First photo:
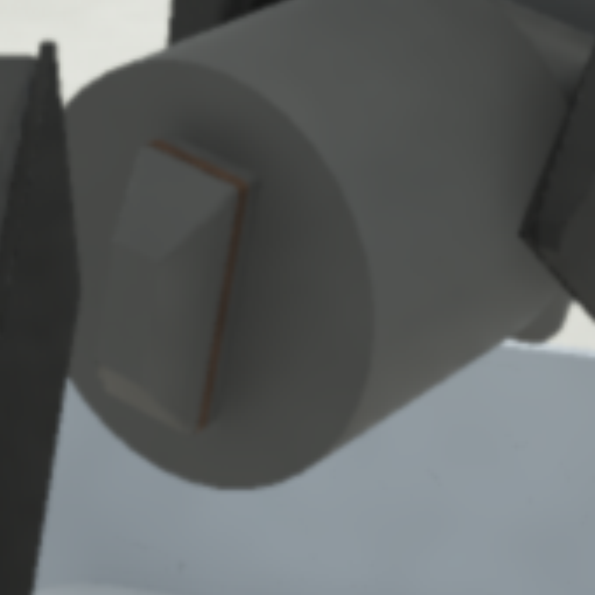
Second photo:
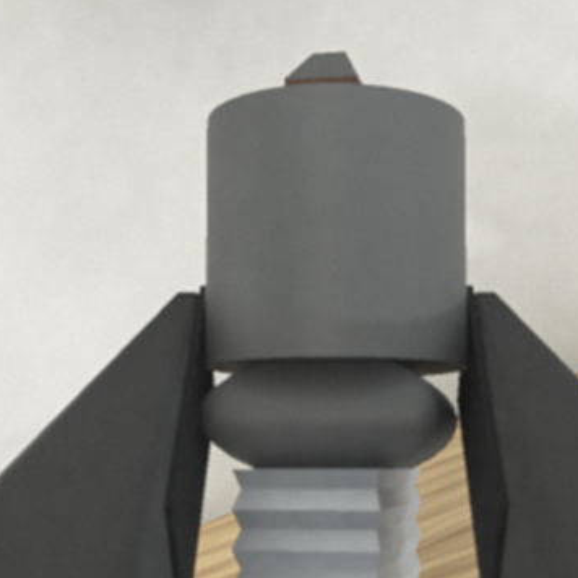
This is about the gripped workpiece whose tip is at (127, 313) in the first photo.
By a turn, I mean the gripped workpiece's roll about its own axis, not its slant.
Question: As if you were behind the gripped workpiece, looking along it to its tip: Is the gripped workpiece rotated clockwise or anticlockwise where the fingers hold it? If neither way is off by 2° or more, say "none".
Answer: anticlockwise
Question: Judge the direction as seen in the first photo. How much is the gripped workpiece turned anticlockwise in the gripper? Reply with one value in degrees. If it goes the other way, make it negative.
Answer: -11
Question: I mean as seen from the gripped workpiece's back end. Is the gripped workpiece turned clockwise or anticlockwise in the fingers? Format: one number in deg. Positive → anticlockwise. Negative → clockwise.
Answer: 11
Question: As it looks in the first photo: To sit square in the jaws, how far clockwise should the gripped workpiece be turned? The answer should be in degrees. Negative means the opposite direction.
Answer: -11
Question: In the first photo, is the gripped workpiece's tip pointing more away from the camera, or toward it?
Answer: toward
